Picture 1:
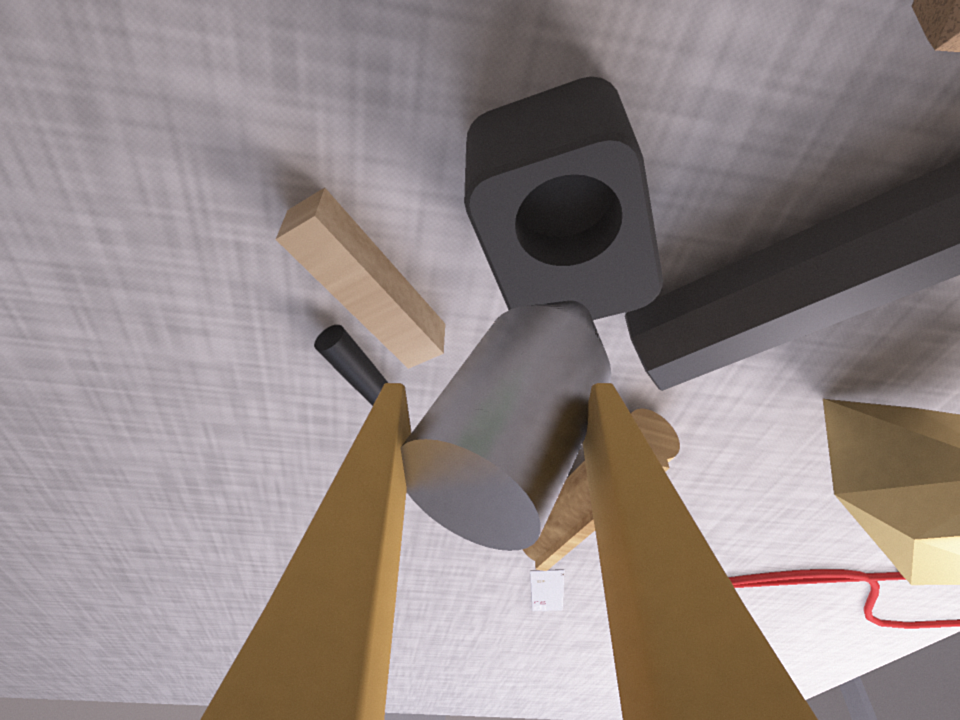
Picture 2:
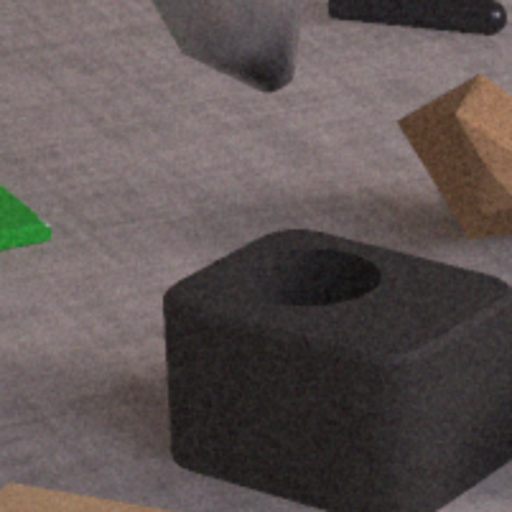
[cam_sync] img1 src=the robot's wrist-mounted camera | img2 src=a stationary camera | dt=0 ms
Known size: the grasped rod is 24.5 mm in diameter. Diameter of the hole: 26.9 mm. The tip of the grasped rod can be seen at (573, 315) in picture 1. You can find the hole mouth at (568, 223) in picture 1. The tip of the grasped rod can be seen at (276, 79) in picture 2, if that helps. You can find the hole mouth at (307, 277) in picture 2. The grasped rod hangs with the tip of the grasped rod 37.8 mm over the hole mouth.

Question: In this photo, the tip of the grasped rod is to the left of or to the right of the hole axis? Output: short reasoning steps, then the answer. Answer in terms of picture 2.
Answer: Tip at (276, 79), hole at (307, 277)
Gap along the axis ≈ 37.8 mm
Pushed straight in, it lands at (283, 275)
Its miss has a component of 24.2 px to the left
Scale that way ≈ 5.5 px/mm
Offset = 24.2 / 5.5 = 4.4 mm
Answer: left

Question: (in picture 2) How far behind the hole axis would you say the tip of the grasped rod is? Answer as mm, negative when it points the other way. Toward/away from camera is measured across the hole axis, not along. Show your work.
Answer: Picture 2: tip at (276, 79), hole at (307, 277)
Picture 1: tip at (573, 315), hole at (568, 223)
Let g be the gap along the axis, d the offset away from picture 2's camera, and s the offset to the right in picture 2
s ≈ -4.4 mm
In picture 2 it looks 35.1 mm out along the axis: 0.92 g + 0.39 d = 35.1
In picture 1 it looks 18.2 mm out along the axis: 0.57 g - 0.54 d + 0.62 s = 18.2
Solving: g = 37.7 mm, d = 1.0 mm
Answer: 1.0

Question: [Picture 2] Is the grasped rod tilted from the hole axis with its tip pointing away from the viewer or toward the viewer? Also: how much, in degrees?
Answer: 13° away

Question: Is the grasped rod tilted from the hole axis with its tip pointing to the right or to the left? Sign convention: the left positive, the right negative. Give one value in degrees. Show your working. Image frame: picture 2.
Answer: Tip at (276, 79)
10 mm back along its center line: (252, 35)
If it were straight, that would be at (274, 25)
The difference has a component of 22.7 px to the left
At about 5.72 px/mm, that's 22.7 / 5.72 = 4.0 mm
Its rear end leans asin(4.0 / 10) = 24° that way, so its tip points to the right
Answer: -24
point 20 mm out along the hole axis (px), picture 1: (577, 273)
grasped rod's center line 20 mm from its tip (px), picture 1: (536, 378)
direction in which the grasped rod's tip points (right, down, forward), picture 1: [0.45, -0.62, 0.65]
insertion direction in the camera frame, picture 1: [0.00, -0.73, 0.68]
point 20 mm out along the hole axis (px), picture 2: (304, 174)
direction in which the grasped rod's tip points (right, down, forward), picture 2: [0.34, 0.67, 0.66]
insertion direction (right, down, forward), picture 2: [-0.03, 0.88, 0.48]
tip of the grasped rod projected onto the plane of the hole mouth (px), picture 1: (557, 212)

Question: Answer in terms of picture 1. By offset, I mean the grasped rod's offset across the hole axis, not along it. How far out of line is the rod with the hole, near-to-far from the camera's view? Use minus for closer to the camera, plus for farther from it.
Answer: -3.9 mm

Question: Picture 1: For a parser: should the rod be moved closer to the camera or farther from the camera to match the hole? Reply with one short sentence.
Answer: It should be moved farther from the camera.
